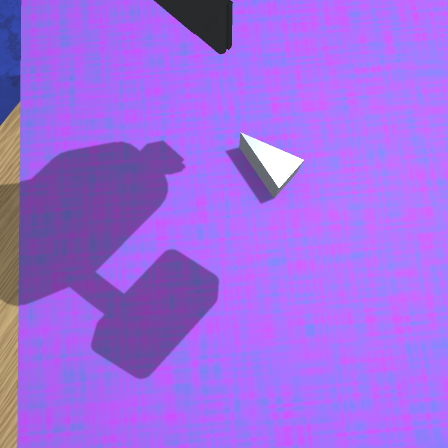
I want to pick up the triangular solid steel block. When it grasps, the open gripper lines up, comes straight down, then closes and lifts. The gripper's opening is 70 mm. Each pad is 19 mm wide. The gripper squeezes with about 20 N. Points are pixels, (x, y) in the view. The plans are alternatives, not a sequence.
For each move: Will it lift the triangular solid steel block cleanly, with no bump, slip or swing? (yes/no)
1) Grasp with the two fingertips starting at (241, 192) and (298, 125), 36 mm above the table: no
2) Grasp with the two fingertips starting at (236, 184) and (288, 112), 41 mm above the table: no
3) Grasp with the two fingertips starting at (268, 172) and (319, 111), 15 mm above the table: no
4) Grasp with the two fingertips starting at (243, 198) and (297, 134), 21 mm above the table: yes
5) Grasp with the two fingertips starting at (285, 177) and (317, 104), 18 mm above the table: no
